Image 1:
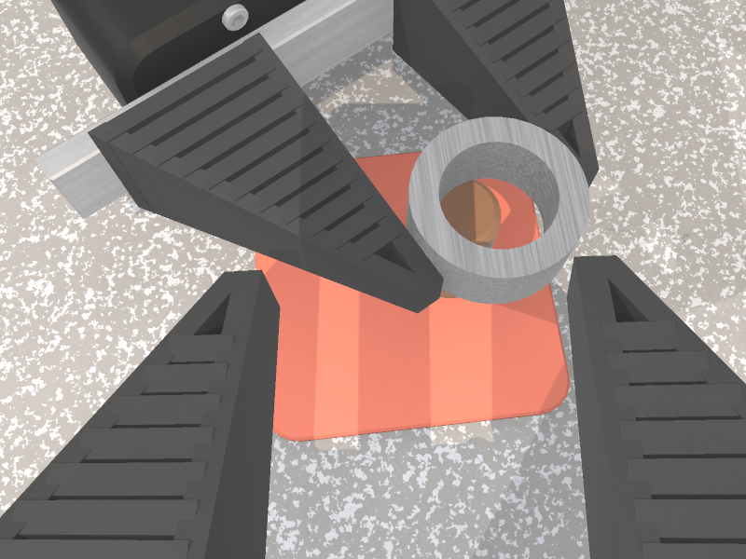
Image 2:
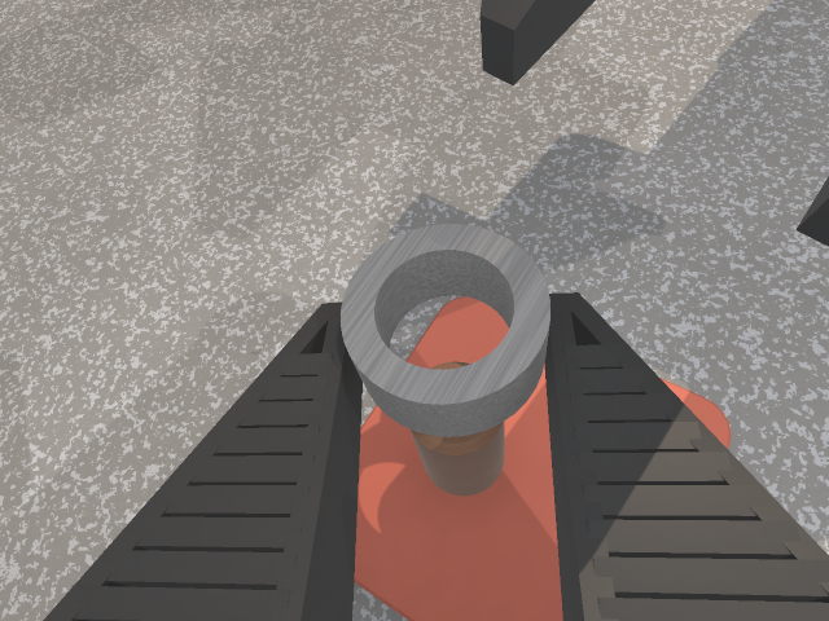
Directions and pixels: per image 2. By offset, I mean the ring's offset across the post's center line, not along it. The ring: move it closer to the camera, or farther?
Closer
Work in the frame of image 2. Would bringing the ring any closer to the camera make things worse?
No
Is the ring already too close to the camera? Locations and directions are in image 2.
No
